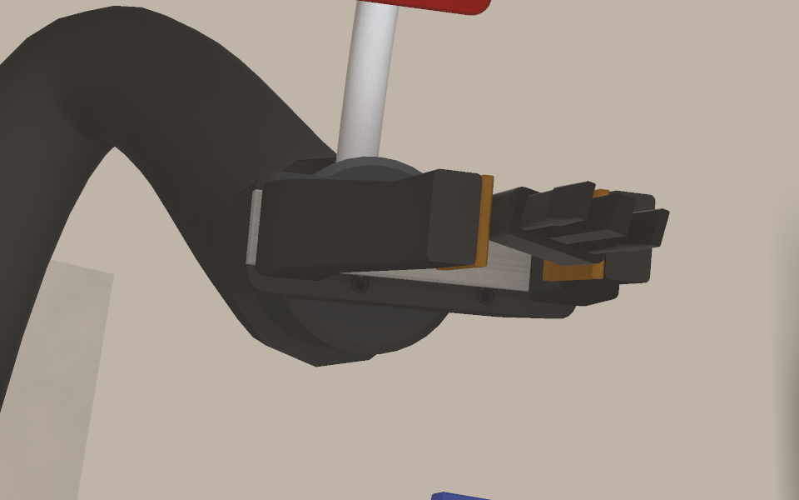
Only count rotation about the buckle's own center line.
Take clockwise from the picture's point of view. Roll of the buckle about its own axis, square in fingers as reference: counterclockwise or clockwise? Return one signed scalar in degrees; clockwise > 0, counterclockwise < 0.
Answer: 13
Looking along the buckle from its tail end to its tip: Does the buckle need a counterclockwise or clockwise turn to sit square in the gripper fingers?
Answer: clockwise
